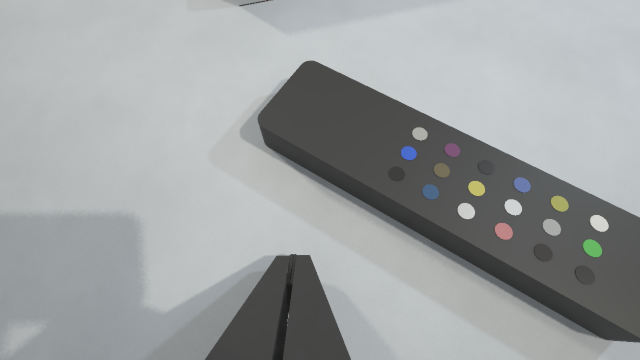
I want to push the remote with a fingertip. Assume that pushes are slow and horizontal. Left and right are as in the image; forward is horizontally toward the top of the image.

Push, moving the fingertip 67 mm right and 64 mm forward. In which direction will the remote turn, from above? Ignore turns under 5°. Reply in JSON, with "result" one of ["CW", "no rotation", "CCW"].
{"result": "CW"}
